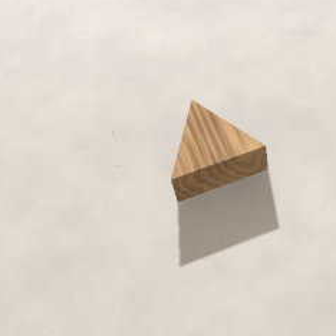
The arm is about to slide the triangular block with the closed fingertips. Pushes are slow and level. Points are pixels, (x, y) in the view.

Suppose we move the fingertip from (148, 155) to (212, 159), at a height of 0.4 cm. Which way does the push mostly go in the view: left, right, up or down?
right

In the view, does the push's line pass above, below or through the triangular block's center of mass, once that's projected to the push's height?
Through it

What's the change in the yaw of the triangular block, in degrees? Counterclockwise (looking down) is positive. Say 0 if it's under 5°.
0
